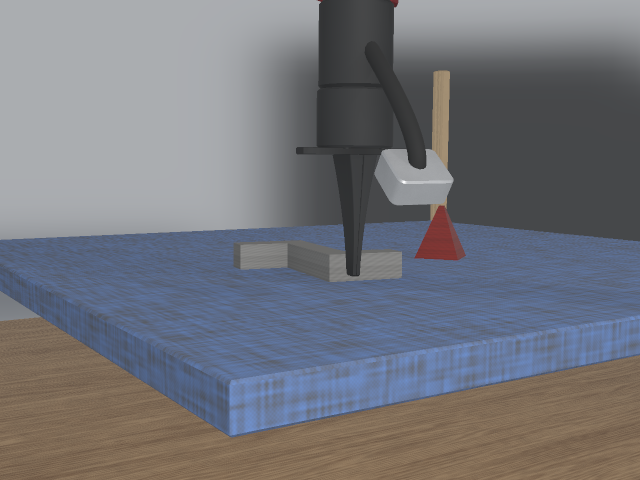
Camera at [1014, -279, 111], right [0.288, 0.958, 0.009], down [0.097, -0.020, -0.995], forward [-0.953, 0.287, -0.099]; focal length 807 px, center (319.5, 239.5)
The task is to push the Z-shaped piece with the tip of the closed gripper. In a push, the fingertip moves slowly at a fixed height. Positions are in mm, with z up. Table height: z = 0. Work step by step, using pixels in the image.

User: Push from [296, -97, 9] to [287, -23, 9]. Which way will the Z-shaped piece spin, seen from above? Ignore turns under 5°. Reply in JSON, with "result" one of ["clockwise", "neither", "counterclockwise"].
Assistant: Center of mass: [313, 259]
Path: [283, 270] to [356, 266]
Looking along the push, its line passes 42 mm right of the center of mass.
Pushing on the right turns it counterclockwise.
Answer: {"result": "counterclockwise"}
